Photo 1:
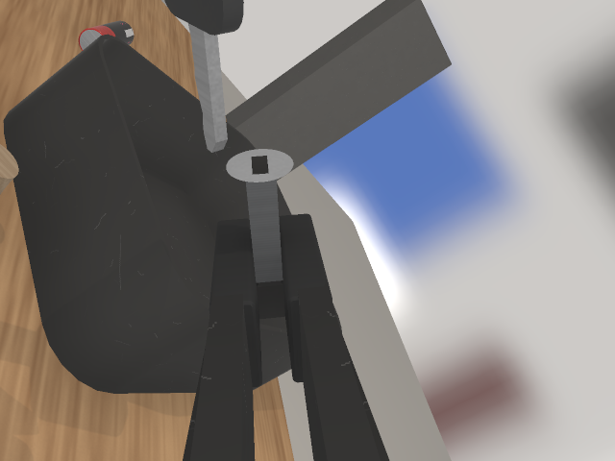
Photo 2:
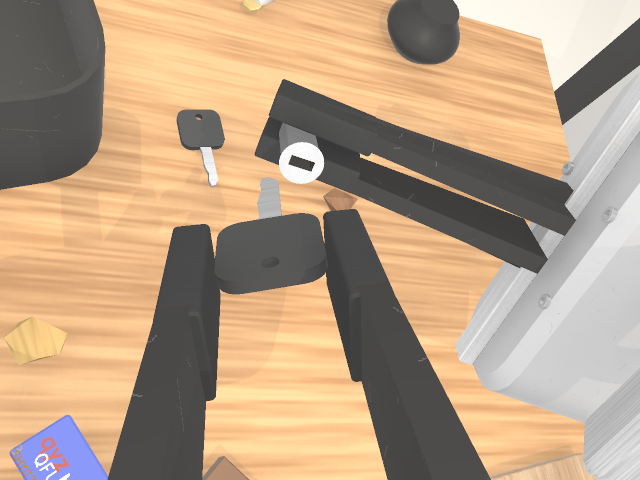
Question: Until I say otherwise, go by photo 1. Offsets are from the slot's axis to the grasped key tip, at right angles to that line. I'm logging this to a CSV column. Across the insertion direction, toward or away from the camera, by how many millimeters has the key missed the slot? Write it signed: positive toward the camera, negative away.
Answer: -8
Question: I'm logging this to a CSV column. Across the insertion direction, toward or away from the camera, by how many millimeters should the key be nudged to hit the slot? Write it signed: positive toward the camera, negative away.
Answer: 8
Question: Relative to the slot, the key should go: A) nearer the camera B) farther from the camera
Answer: A
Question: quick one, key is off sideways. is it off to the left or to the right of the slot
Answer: to the left
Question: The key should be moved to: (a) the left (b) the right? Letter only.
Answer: b
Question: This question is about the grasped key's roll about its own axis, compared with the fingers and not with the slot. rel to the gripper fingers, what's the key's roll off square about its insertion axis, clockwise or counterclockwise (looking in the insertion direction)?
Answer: counterclockwise
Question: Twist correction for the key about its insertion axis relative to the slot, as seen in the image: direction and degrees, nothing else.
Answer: clockwise 29°
